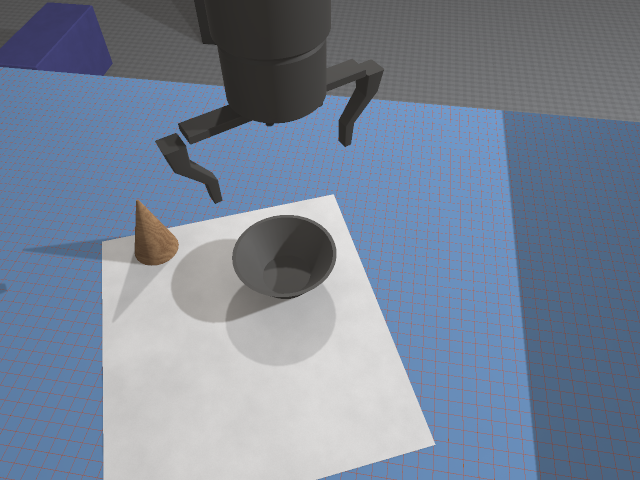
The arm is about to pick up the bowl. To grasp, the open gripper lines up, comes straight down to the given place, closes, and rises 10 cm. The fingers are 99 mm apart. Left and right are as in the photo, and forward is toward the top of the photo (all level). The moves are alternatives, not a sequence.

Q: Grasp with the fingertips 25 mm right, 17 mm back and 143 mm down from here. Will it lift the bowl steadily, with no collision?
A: No.

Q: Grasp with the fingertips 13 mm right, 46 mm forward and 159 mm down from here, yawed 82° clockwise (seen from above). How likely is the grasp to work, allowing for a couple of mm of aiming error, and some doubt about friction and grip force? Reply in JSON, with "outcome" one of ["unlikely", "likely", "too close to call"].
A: {"outcome": "too close to call"}

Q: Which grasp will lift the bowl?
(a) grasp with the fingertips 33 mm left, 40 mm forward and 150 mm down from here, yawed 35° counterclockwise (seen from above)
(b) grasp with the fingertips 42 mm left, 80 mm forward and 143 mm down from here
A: (a)

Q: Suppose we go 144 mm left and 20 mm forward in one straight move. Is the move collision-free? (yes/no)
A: yes

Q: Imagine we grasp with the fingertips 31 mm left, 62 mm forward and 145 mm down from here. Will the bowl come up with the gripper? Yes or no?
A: No

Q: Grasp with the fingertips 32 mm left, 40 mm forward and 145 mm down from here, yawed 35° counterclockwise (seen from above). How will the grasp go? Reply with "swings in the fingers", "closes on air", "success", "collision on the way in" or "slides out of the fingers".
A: success
